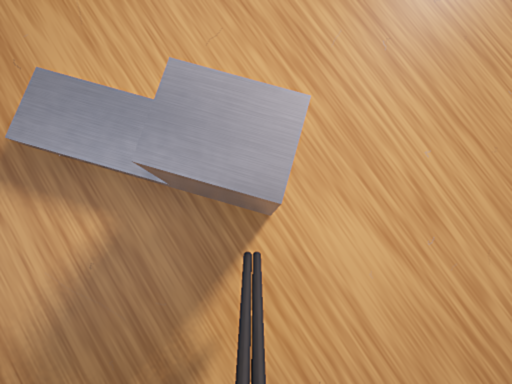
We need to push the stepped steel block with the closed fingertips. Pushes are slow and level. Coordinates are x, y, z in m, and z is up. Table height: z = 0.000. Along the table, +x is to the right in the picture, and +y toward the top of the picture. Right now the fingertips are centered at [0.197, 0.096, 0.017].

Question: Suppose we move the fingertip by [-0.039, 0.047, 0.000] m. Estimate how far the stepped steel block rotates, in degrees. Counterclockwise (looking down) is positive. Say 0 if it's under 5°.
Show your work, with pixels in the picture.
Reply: The push goes from [252, 272] to [157, 154].
In the picture, it goes mostly up.
The center of mass is at [193, 144].
The push's line passes left of the center of mass.
Pushing up, left of the center of mass, turns it clockwise.
Answer: -13
